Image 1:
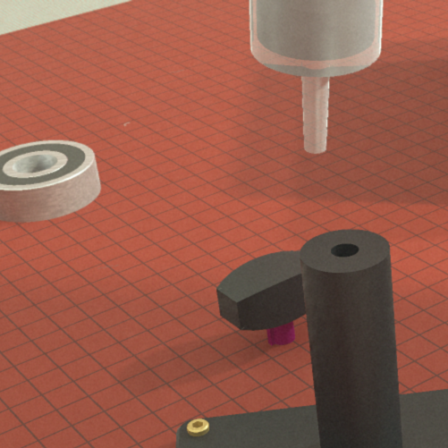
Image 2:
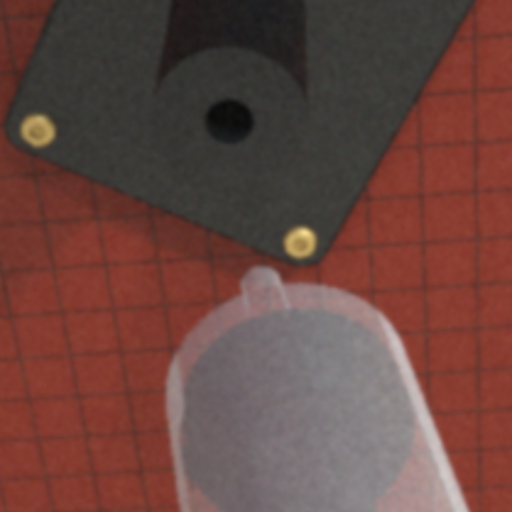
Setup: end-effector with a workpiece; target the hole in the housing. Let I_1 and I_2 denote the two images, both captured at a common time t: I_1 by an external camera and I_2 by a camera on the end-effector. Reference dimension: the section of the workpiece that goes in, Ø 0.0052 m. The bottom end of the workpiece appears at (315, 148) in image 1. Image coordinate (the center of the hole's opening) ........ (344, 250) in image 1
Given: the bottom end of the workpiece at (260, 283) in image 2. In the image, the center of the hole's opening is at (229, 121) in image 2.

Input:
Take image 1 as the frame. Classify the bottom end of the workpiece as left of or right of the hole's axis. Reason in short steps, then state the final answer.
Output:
Tip at (315, 148), hole at (344, 250)
Gap along the axis ≈ 26.1 mm
Pushed straight in, it lands at (326, 268)
Its miss has a component of 19.7 px left
Scale that way ≈ 4.91 px/mm
Offset = 19.7 / 4.91 = 4.0 mm
So: left

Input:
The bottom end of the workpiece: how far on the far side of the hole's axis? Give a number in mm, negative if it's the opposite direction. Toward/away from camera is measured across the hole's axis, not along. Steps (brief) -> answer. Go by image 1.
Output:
Image 1: tip at (315, 148), hole at (344, 250)
Image 2: tip at (260, 283), hole at (229, 121)
Let g be the gap along the axis, d the offset away from image 1's camera, and s the offset to the right in image 1
s ≈ -4.0 mm
In image 1 it looks 19.7 mm out along the axis: 0.88 g + 0.47 d = 19.7
In image 2 it looks 4.6 mm across the axis (right is positive): -0.92 d + 0.4 s = 4.6
Solving: g = 26.0 mm, d = -6.7 mm
So: -6.7

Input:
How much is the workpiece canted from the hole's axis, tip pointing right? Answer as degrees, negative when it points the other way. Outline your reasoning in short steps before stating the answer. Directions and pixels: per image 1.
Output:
Tip at (315, 148)
20 mm back along its center line: (315, 50)
If it were straight, that would be at (305, 45)
The difference has a component of 10.0 px right
At about 5.56 px/mm, that's 10.0 / 5.56 = 1.8 mm
Its back end leans asin(1.8 / 20) = 5° that way, so its tip points left
So: -5

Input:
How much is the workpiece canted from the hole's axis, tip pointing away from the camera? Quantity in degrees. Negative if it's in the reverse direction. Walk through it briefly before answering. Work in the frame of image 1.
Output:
If it were straight, the workpiece would be seen about 67° from end-on
It's seen about 60° from end-on
Its back end leans 67 - 60 = 7° towards the camera, so its tip points away from the camera
So: 7
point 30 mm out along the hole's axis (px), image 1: (333, 113)
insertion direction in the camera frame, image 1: [0.07, 0.85, 0.53]
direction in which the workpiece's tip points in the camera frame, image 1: [-0.03, 0.79, 0.62]
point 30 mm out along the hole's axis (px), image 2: (219, 246)
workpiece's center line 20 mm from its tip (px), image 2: (287, 386)
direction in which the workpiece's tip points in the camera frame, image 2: [-0.14, -0.53, 0.84]
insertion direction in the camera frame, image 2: [0.00, -0.55, 0.83]
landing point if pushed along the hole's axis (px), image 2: (263, 173)
